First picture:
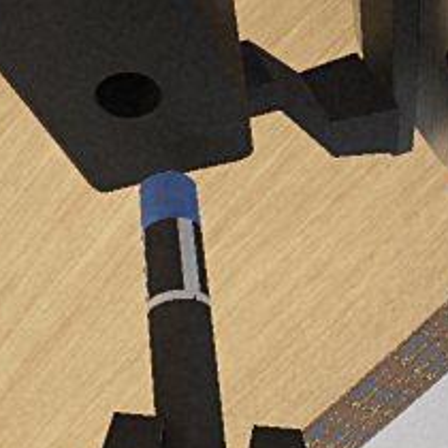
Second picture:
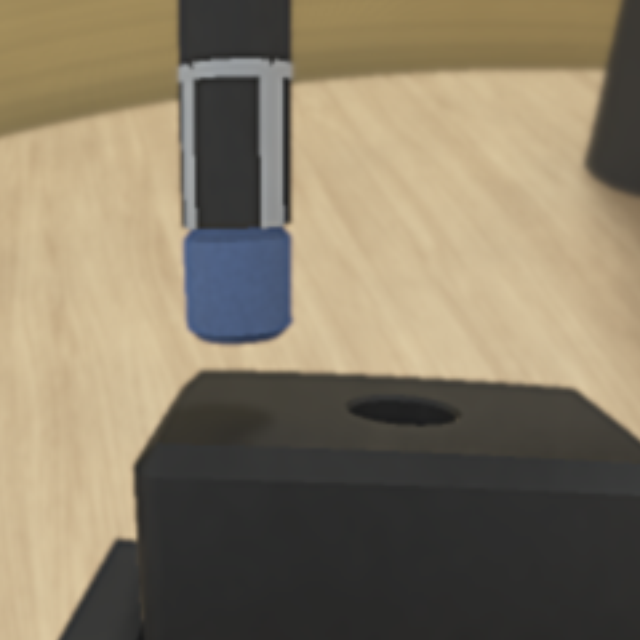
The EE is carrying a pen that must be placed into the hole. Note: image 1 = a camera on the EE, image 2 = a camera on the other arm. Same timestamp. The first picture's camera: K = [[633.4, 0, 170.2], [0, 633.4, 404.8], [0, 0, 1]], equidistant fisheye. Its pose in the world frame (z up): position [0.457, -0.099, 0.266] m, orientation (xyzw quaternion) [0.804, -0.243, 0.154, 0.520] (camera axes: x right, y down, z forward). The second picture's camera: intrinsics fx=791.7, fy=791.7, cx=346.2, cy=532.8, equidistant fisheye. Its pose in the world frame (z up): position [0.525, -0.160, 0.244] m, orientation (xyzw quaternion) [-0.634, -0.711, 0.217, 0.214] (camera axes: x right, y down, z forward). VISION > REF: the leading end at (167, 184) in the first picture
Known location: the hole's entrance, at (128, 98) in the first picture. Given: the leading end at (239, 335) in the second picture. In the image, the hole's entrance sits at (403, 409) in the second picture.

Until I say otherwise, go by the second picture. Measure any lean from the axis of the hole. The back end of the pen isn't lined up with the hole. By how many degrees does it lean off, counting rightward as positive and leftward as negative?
-3°
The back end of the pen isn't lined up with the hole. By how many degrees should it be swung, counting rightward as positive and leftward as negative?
+3°
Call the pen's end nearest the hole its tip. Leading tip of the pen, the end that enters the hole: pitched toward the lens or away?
Away
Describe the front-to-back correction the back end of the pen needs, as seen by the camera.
Leaning away from the camera
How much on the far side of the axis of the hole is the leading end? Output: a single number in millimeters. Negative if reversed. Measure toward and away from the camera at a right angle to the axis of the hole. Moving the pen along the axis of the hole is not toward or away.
-1.0
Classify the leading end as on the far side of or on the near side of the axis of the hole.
Near side
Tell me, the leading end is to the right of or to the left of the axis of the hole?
Left
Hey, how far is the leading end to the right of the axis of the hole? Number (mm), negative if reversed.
-14.3
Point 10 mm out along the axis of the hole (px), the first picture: (126, 147)
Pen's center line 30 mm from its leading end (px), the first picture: (183, 362)
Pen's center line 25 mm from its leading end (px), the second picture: (234, 36)
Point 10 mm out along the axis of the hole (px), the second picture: (411, 295)
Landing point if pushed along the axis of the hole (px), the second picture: (238, 404)
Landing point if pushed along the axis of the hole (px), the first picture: (166, 156)
